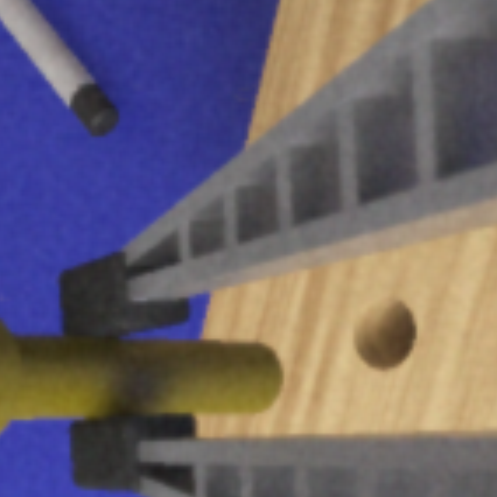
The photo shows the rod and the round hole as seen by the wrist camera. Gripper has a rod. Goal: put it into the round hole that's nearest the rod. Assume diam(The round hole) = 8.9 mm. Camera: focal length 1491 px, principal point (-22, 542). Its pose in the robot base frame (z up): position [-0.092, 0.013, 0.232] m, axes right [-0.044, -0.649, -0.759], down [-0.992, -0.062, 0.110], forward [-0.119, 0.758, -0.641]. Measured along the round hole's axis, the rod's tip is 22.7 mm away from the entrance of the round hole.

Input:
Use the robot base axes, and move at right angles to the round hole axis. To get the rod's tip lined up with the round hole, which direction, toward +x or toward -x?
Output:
+x
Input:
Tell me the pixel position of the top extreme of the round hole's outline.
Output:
(383, 295)
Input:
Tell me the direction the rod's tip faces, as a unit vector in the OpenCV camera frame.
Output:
[0.72, -0.07, 0.69]
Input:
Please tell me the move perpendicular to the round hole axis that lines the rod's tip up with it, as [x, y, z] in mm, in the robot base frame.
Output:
[4.4, -1.5, 0.0]
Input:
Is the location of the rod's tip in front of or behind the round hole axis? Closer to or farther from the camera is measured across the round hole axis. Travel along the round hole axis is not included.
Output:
behind
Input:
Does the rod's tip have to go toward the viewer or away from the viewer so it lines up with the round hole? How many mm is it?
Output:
toward, 1.5 mm
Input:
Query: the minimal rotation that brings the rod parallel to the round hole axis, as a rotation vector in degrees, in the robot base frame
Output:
[-3, -2, 0]
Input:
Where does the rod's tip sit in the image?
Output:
(253, 377)
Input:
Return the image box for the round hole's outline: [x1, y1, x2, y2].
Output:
[352, 295, 416, 370]
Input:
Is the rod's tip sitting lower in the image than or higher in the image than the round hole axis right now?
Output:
lower
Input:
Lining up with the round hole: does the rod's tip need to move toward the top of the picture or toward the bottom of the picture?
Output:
up
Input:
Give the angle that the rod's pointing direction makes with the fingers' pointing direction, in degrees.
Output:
62.1°
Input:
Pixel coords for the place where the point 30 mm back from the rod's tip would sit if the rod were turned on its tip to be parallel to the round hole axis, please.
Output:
(56, 390)
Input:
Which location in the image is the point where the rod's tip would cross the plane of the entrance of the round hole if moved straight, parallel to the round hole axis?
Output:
(373, 370)
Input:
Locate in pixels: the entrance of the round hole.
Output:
(384, 333)
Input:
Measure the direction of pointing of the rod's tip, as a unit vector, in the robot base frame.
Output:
[-0.04, 0.06, -1.00]
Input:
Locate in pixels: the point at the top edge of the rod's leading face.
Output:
(253, 341)
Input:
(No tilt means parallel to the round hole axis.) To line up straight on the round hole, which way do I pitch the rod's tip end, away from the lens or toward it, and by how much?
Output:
Toward the lens, 3.5°
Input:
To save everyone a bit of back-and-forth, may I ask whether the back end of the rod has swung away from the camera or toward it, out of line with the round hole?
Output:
Toward
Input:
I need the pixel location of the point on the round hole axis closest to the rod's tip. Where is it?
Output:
(262, 337)
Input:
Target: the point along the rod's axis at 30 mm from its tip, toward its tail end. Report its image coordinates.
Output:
(69, 376)
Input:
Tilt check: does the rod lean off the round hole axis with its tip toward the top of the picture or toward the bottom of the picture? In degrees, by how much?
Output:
down, 2.3°
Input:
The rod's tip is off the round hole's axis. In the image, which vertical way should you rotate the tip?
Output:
Up
